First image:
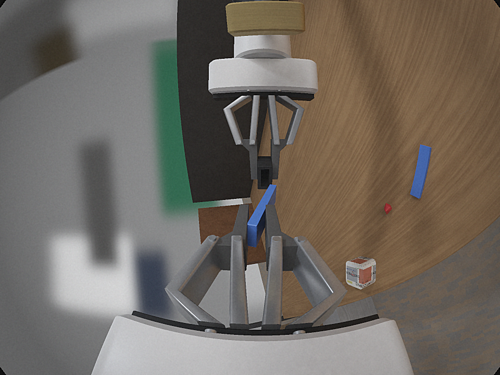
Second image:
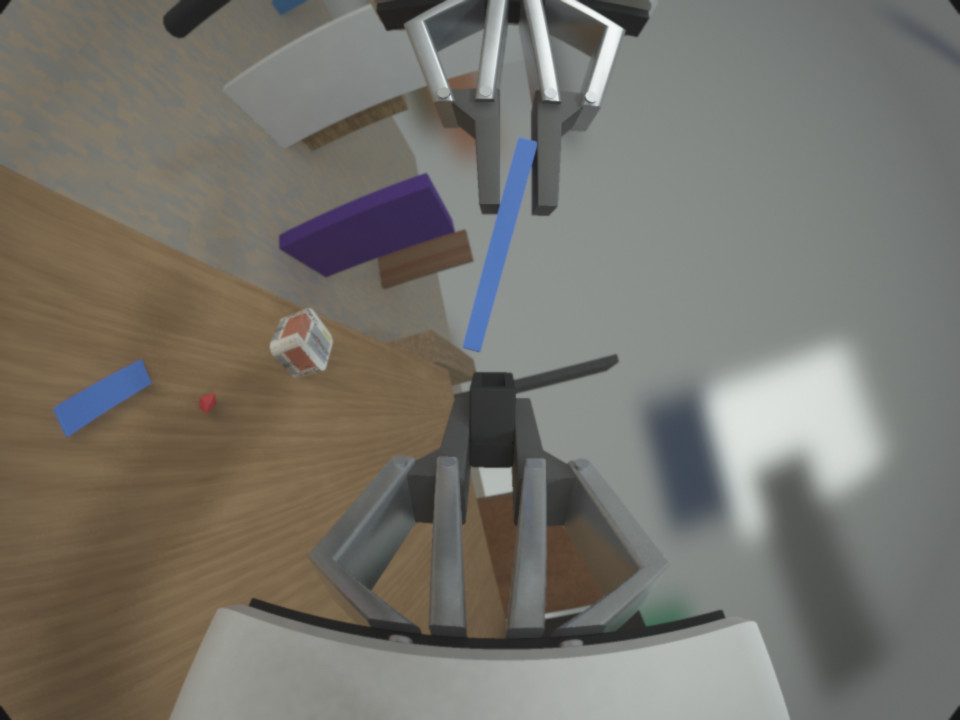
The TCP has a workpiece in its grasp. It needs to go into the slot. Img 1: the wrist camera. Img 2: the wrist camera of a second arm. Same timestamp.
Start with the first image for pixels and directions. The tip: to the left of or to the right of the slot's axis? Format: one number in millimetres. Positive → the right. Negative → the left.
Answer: 7.0
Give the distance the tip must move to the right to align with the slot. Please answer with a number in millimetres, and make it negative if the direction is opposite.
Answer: -7.0
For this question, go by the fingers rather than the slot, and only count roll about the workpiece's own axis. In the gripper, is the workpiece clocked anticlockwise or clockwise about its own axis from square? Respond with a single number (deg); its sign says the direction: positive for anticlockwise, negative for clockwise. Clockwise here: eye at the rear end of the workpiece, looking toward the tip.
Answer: -1
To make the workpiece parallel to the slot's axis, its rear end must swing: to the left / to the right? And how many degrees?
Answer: 13° right
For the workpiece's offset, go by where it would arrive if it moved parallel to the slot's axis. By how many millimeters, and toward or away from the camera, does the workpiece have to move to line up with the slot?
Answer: 12.4 mm toward the camera.
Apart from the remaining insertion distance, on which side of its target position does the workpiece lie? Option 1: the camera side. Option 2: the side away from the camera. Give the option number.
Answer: 2
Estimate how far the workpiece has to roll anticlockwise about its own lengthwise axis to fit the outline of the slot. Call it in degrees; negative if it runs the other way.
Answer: 1
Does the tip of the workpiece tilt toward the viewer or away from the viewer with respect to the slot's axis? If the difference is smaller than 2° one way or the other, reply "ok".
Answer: Away
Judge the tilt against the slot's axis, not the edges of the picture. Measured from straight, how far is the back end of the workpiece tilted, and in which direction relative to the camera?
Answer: 11°, toward the camera
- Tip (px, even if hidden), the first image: [272, 193]
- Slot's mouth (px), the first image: [264, 178]
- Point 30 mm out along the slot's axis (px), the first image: [265, 192]
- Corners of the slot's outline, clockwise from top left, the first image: [260, 169], [269, 169], [268, 186], [260, 186]
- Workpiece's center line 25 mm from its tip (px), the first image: [268, 202]
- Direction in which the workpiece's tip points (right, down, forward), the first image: [0.28, -0.34, 0.90]
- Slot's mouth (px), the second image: [493, 379]
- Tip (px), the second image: [473, 343]
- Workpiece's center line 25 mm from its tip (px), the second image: [488, 284]
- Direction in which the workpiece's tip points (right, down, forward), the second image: [-0.25, 0.91, 0.34]
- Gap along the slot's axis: 12.4 mm
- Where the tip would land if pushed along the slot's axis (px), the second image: [473, 372]
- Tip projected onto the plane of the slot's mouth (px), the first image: [272, 187]
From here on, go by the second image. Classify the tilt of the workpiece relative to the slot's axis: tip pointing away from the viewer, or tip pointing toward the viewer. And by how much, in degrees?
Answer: 10° away
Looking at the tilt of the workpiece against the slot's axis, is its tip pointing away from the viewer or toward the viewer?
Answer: Away
